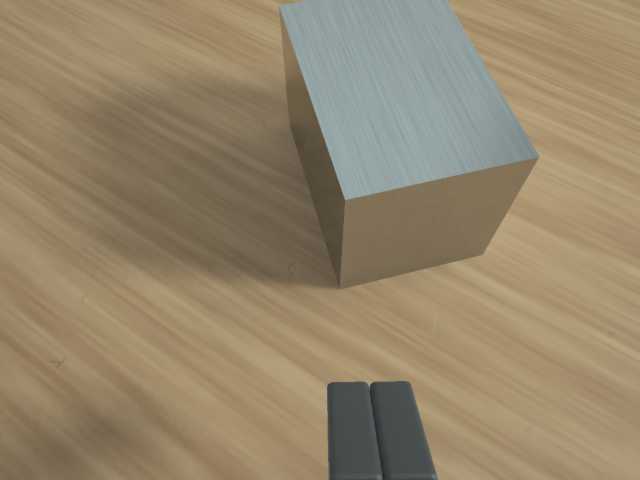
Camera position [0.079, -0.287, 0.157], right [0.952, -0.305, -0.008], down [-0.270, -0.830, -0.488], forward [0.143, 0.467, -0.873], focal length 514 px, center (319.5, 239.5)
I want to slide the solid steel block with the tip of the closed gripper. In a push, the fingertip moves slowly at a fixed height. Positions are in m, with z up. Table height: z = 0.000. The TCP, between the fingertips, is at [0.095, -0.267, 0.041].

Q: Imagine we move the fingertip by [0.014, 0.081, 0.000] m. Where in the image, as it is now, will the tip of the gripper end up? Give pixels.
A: [316, 123]

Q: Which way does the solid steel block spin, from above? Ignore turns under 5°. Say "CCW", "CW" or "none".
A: CW
